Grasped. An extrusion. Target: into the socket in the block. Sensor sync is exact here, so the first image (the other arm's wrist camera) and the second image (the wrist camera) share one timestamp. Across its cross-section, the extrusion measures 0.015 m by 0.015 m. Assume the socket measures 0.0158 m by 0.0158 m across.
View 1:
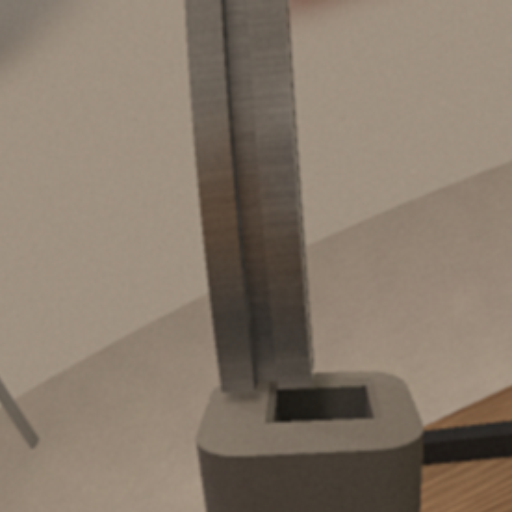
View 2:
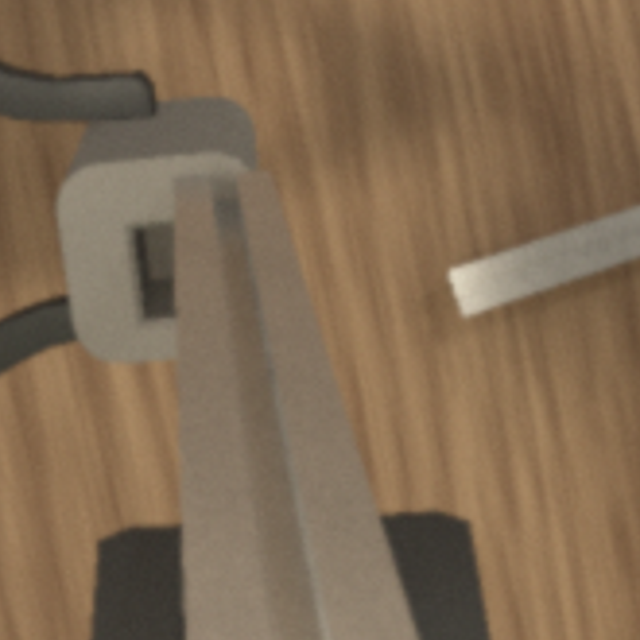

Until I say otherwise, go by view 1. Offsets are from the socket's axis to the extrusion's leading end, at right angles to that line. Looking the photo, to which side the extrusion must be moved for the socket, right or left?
Right
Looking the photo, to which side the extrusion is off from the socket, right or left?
Left
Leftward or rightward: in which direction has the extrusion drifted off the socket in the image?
Leftward
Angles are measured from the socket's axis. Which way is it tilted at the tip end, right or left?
right
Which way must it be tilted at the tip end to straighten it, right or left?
left
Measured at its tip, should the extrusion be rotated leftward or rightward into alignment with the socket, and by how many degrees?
Leftward, 2°
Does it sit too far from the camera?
Yes.
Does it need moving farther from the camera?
No.
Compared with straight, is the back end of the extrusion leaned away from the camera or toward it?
Away from the camera
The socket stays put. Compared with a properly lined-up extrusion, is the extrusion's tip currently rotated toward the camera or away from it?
The tip is rotated 3° toward the camera.
